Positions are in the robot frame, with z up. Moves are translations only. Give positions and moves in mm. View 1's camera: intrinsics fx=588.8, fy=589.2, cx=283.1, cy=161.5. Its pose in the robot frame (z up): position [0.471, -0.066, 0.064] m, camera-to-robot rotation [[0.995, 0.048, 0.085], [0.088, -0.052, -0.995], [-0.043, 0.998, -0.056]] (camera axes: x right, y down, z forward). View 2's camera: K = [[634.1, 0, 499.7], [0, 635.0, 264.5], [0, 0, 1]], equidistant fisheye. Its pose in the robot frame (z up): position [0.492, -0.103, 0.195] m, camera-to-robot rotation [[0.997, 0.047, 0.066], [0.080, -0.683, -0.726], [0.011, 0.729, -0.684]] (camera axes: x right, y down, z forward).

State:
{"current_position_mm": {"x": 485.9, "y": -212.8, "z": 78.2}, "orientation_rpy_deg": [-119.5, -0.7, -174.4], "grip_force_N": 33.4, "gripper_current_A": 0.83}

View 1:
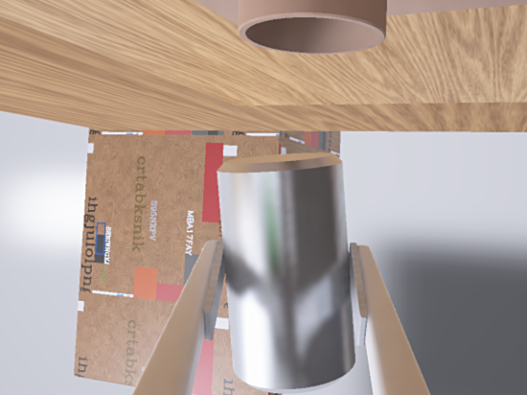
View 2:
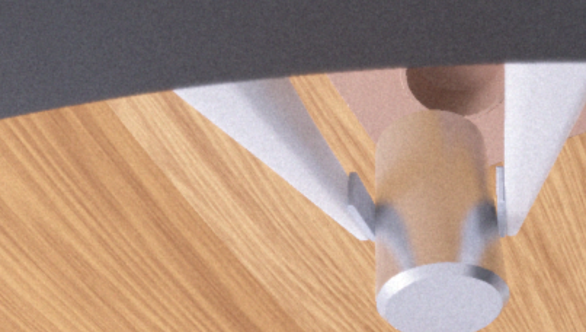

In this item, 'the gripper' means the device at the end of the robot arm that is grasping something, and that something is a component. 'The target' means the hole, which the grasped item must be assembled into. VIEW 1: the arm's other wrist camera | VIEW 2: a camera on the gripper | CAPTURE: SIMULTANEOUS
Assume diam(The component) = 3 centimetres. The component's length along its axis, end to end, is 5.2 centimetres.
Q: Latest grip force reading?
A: 33.4 N
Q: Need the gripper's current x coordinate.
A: 485.9
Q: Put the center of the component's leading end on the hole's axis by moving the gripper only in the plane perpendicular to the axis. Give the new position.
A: {"x": 491.5, "y": -205.5, "z": 78.2}
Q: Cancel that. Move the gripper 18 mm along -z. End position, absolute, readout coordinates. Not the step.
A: {"x": 485.9, "y": -212.8, "z": 60.2}
